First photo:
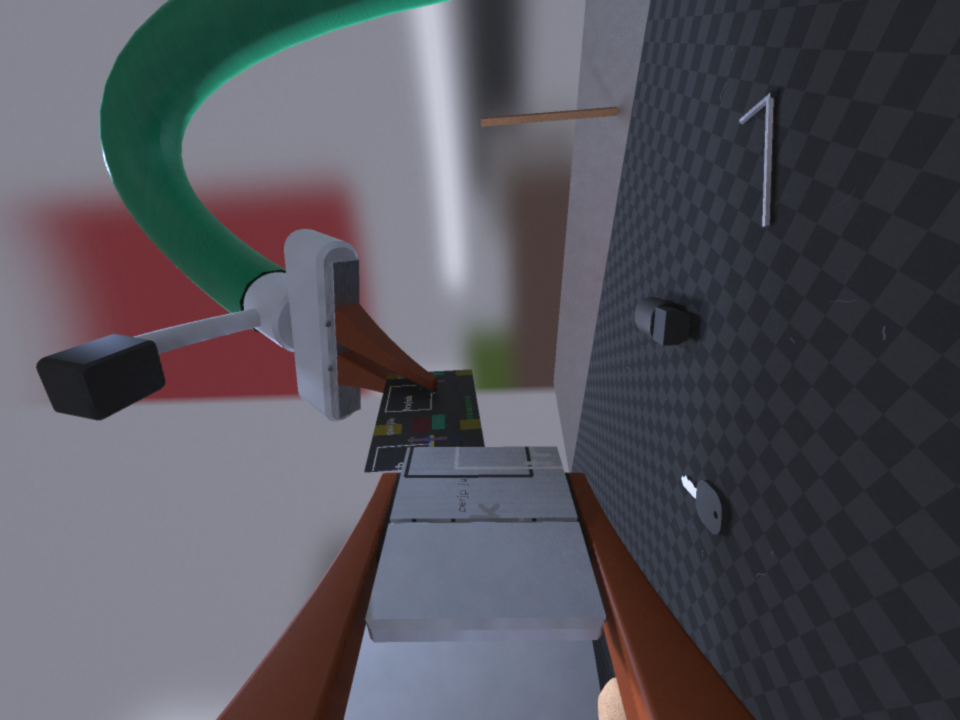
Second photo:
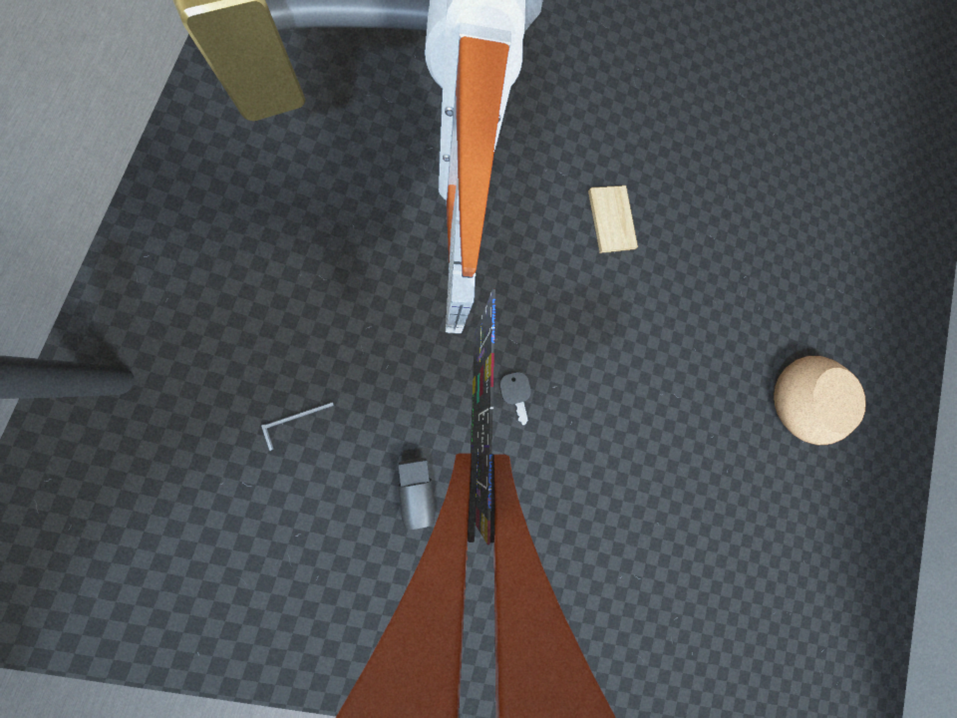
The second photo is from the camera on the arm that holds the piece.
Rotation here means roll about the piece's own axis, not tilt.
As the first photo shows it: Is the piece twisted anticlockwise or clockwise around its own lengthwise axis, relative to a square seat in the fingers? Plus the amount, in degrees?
anticlockwise, 8°
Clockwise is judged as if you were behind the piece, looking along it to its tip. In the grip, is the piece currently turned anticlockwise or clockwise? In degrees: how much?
clockwise, 8°
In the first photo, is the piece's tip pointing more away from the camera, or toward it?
toward
